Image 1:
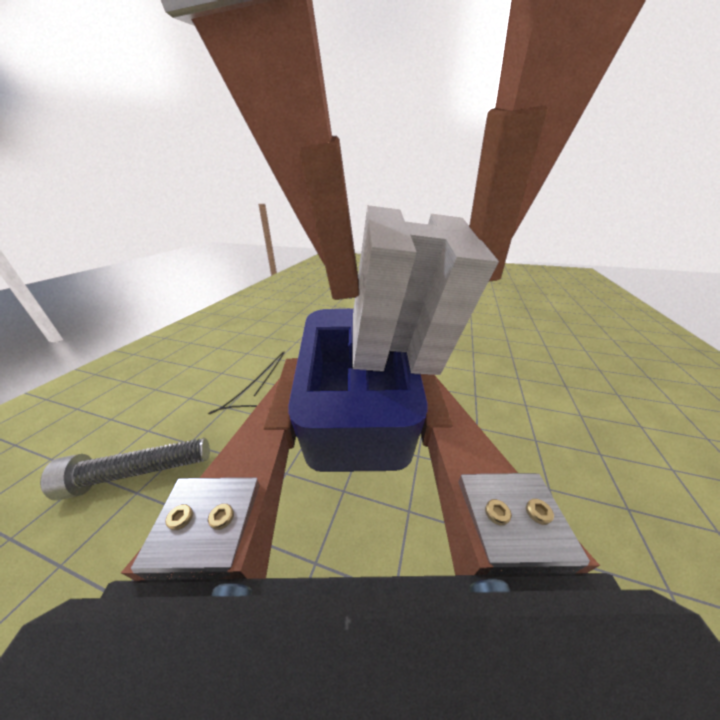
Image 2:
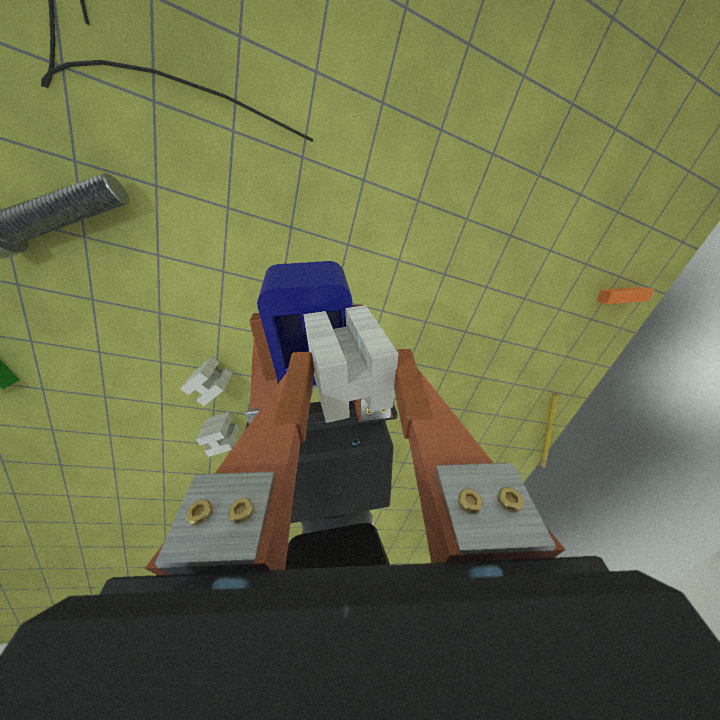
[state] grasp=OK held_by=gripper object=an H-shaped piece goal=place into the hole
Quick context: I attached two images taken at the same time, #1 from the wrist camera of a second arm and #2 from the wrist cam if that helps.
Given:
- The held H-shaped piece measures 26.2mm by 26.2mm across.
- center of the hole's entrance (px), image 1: [357, 354]
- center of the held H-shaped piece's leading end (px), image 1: [392, 342]
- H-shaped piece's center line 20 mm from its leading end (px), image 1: [408, 287]
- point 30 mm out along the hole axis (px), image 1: [356, 265]
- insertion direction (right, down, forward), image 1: [0.01, 0.69, 0.72]
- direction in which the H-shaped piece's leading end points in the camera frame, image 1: [-0.12, 0.69, 0.72]
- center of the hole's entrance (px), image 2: [312, 342]
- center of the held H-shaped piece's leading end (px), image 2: [337, 336]
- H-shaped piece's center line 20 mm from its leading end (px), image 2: [349, 364]
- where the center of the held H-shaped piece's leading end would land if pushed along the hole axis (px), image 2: [336, 333]
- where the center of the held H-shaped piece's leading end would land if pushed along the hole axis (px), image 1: [392, 347]
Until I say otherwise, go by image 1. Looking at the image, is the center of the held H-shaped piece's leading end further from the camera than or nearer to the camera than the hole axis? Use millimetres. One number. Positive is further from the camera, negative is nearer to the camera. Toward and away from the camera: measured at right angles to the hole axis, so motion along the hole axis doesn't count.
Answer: 4.4
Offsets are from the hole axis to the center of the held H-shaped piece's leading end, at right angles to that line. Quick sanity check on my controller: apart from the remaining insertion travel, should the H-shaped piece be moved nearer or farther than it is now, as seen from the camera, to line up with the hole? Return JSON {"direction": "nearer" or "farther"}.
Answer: {"direction": "nearer"}
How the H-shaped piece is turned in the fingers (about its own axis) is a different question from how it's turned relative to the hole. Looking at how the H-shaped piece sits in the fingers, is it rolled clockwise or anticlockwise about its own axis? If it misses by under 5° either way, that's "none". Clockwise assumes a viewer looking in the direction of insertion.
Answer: none
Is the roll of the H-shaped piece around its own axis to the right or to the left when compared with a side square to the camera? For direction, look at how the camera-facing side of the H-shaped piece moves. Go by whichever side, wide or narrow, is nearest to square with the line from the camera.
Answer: right
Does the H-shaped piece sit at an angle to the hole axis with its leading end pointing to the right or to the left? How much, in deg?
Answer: 7° left
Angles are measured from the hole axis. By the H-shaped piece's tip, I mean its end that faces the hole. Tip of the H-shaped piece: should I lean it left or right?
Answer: Right.
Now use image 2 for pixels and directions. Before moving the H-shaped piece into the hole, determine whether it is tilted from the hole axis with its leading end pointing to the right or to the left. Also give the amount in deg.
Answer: 7° left
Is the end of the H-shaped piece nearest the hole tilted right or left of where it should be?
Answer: left
